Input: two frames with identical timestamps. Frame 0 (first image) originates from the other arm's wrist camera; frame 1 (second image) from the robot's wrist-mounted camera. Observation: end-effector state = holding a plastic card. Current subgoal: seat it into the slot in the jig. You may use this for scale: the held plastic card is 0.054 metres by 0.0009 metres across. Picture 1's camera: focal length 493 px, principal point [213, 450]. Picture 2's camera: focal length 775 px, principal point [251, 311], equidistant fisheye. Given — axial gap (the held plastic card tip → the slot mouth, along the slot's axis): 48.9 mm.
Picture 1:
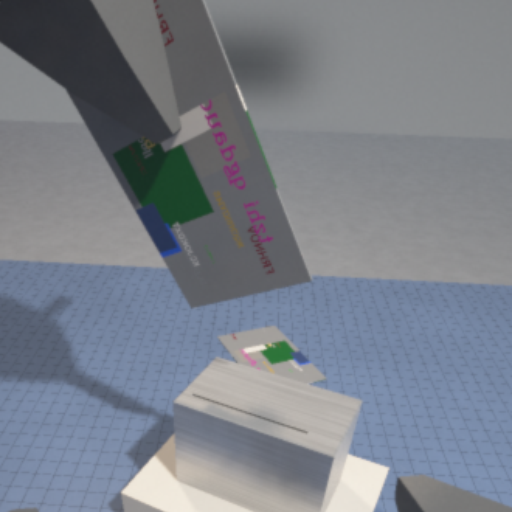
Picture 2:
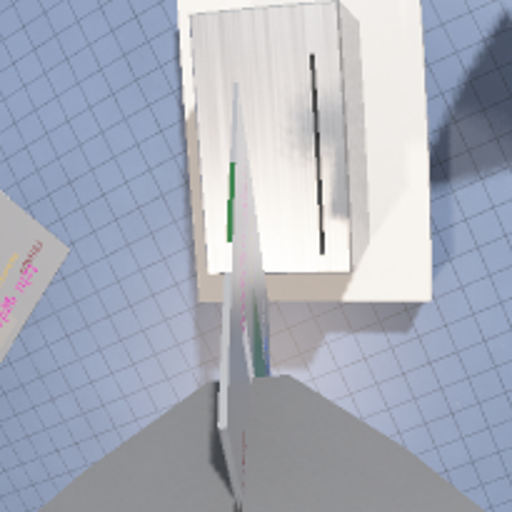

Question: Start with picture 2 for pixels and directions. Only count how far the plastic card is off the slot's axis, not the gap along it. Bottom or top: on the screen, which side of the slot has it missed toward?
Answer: bottom
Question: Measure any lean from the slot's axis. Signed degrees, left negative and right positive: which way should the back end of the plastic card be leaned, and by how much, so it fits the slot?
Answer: -12.5°
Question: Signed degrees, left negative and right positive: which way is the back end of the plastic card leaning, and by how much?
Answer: +12.5°
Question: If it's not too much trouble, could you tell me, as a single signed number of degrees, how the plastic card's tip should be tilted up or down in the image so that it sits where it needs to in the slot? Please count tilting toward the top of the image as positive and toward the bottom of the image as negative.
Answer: -24.7°
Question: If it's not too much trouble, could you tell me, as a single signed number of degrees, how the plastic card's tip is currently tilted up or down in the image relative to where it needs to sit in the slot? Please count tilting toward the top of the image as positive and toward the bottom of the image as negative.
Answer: +24.7°
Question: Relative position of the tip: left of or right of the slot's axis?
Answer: Left
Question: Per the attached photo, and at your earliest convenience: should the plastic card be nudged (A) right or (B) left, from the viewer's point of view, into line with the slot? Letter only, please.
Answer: A
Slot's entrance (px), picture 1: [247, 412]
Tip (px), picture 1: [246, 295]
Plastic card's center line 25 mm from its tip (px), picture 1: [216, 233]
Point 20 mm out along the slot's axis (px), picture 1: [250, 373]
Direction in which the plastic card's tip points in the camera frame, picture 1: [0.46, 0.67, 0.58]
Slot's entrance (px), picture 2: [317, 155]
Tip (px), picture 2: [252, 201]
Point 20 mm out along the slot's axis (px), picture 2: [304, 160]
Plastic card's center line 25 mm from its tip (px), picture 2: [252, 273]
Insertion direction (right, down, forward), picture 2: [0.24, -0.25, 0.94]
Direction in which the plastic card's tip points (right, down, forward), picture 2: [0.00, -0.64, 0.77]
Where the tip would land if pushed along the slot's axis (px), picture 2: [296, 180]
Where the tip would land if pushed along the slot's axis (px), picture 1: [239, 400]
